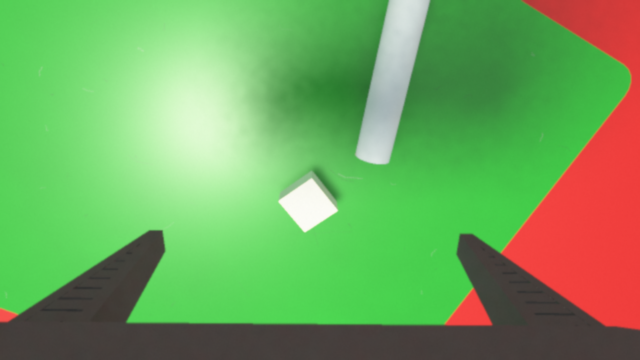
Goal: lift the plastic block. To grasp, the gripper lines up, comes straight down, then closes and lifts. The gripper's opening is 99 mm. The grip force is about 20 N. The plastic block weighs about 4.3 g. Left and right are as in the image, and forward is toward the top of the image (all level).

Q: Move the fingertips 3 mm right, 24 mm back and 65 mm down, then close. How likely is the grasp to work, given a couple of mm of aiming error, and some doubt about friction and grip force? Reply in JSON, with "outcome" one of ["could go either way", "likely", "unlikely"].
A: {"outcome": "unlikely"}
